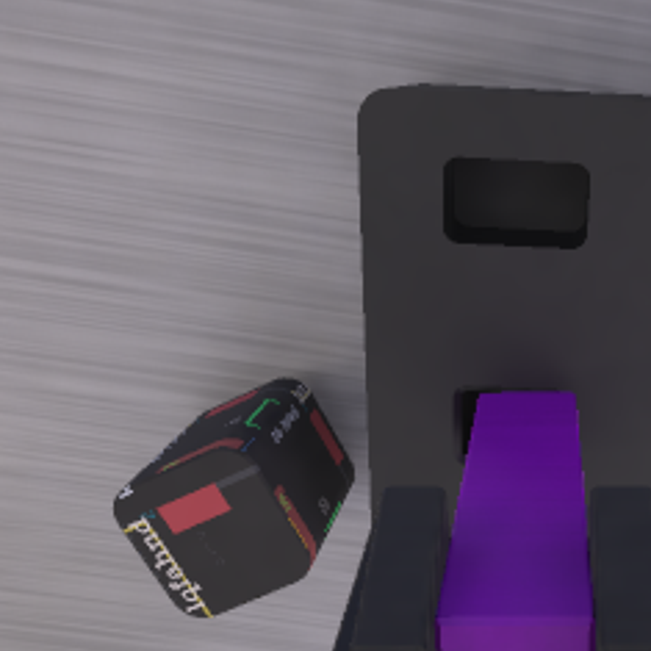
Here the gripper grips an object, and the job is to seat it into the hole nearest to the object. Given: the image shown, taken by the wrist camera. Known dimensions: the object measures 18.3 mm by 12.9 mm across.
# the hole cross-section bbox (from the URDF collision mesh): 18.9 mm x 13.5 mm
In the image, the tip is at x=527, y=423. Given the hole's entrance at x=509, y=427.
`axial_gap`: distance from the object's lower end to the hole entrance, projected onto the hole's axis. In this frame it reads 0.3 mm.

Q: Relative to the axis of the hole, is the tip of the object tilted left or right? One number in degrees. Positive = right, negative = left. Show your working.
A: Tip at x=527, y=423
50 mm back along its center line: x=521, y=539
If it were straight, that would be at x=515, y=538
The difference has a component of 6.4 px right
At about 6.87 px/mm, that's 6.4 / 6.87 = 0.9 mm
Its tail end leans asin(0.9 / 50) = 1° that way, so its tip points left
Answer: -1
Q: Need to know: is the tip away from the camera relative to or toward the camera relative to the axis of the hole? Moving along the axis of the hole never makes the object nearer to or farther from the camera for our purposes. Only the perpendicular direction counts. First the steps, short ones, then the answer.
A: Tip at x=527, y=423, hole at x=509, y=427
Gap along the axis ≈ 0.3 mm
Pushed straight in, it lands at x=527, y=422
Its miss has a component of 7.4 px toward the camera
Scale that way ≈ 4.9 px/mm
Offset = 7.4 / 4.9 = 1.5 mm
Answer: Toward
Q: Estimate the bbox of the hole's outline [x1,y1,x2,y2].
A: [460, 392, 560, 462]
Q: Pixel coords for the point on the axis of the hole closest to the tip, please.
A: x=509, y=428
